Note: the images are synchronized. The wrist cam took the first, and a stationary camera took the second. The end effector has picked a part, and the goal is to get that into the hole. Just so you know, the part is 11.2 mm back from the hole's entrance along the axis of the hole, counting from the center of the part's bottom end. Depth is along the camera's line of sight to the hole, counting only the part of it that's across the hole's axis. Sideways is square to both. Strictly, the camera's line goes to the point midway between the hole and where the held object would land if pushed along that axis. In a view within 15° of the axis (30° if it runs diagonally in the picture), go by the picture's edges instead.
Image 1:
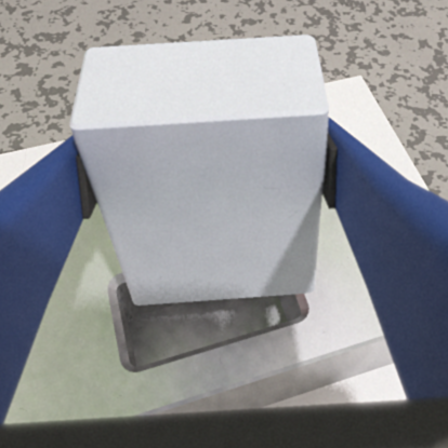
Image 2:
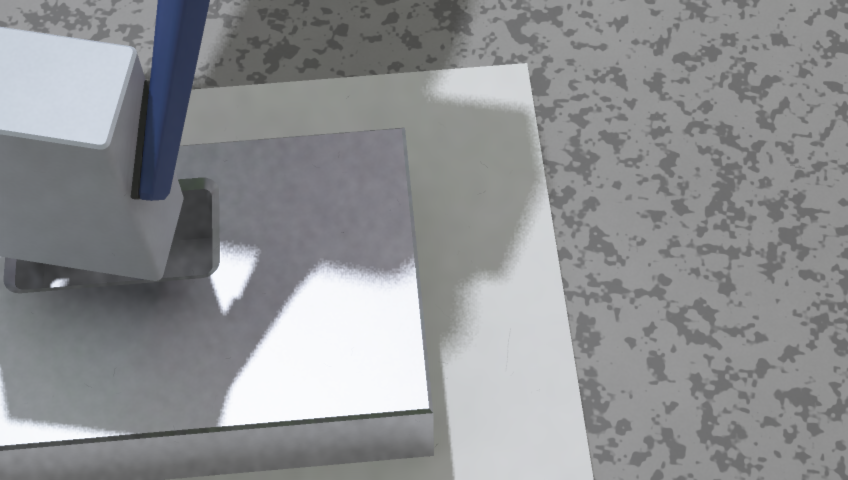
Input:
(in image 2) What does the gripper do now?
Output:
Tilt the part's upper end 6° away from the viewer, pivoting on its bottom. Roll it 14° anticlockwise, as seen from its upper end. Move the part 6.3 mm to the right and 1.0 mm away from the viewer. Then push it straight in.
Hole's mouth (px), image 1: (207, 297)
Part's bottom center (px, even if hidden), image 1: (223, 261)
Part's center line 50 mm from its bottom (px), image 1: (205, 120)
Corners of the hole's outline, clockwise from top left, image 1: (113, 281), (275, 237), (304, 313), (129, 366)
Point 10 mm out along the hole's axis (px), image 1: (206, 280)
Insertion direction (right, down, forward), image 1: [-0.03, 0.62, 0.78]
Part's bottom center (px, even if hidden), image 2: (77, 223)
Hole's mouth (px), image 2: (113, 234)
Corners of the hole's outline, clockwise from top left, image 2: (18, 199), (210, 183), (211, 269), (11, 286)
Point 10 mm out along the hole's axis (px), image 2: (103, 211)
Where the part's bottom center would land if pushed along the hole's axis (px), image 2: (89, 248)
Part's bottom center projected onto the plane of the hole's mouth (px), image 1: (224, 280)
